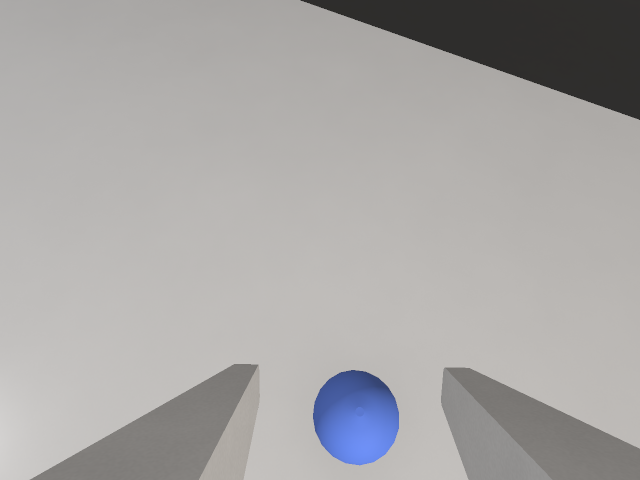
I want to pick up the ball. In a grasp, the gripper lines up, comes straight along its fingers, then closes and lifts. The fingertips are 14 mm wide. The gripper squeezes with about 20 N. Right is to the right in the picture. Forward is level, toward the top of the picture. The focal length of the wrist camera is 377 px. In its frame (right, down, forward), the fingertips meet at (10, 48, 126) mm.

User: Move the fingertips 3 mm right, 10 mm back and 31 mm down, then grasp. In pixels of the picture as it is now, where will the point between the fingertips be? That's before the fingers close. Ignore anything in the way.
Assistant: (354, 420)

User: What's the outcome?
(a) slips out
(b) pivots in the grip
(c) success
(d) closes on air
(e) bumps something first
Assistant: c
